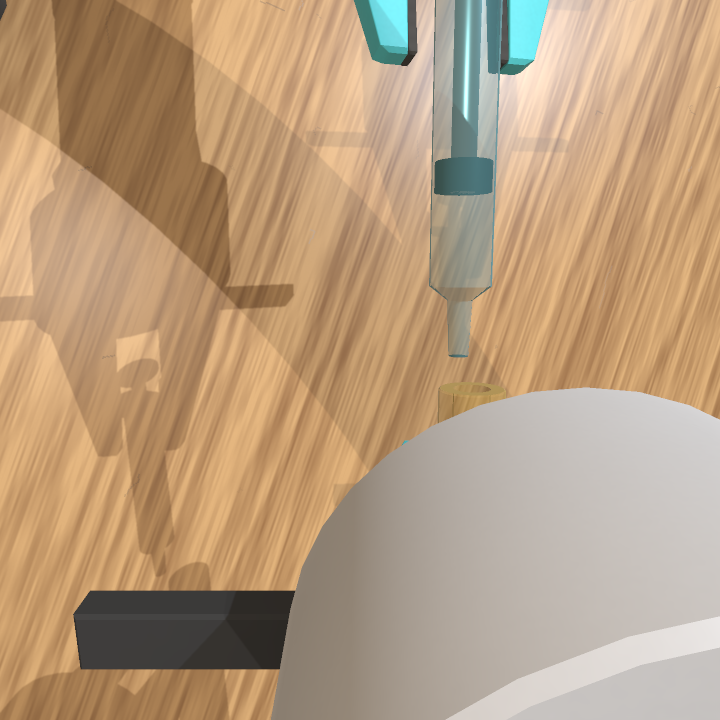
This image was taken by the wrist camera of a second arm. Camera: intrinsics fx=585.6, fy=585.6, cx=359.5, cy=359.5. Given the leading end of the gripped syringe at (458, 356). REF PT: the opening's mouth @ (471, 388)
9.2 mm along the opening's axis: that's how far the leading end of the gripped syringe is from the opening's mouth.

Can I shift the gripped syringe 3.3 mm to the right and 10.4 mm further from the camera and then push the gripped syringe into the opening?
Yes. It's already straight, so go ahead.
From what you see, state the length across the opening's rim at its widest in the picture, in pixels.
38 px
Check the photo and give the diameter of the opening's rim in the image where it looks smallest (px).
8 px
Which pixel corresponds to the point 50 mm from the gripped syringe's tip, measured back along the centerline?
(465, 110)
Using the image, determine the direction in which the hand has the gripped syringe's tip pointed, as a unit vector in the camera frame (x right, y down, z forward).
[0.00, 0.99, 0.16]
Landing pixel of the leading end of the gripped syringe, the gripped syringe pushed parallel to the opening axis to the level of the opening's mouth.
(456, 397)
